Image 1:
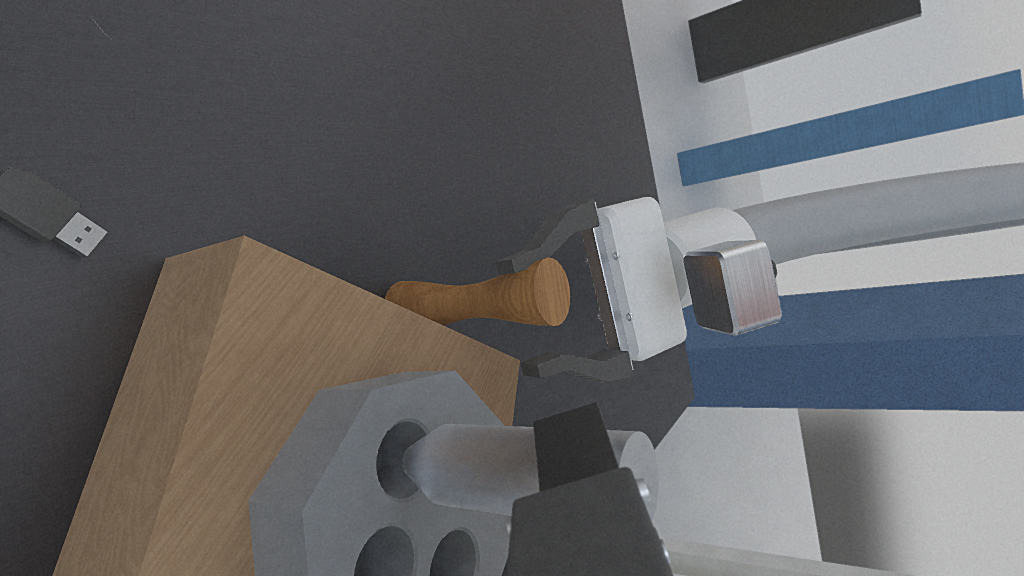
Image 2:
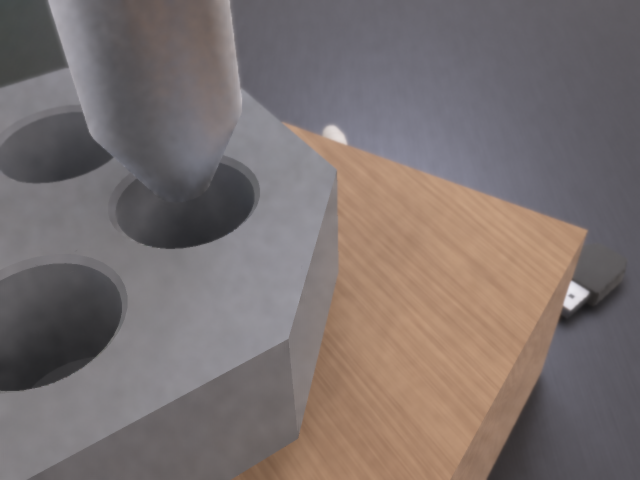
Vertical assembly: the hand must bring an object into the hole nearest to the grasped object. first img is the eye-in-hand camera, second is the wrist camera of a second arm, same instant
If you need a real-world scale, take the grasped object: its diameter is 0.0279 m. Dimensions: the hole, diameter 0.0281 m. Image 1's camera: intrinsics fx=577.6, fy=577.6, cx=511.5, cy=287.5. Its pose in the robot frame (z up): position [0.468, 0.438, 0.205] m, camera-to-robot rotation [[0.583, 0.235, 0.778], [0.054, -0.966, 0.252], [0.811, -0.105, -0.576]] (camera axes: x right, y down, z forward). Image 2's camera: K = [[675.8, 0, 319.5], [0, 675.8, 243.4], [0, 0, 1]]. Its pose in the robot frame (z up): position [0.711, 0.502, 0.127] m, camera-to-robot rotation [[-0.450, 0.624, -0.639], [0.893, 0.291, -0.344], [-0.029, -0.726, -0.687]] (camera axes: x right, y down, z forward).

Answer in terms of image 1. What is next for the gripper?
It's lined up and straight, so guide it straight in.
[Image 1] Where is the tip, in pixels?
x=413, y=460
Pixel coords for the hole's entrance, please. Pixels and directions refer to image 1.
x=407, y=459
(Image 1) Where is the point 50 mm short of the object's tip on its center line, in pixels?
x=523, y=470
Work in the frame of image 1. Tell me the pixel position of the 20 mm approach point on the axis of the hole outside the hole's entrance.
x=446, y=463
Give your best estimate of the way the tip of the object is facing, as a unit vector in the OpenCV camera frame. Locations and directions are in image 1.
[-0.81, 0.10, 0.58]
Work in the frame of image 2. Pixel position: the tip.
x=181, y=183
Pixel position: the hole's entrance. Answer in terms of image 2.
x=184, y=196
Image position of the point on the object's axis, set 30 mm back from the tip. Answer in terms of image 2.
x=151, y=43
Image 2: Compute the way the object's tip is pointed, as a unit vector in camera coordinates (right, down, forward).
[0.03, 0.73, 0.69]
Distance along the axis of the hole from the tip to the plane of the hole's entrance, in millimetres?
3.3 mm
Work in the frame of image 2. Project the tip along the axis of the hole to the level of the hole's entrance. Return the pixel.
x=184, y=196
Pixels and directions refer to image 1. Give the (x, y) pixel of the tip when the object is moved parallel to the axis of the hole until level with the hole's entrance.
x=407, y=459
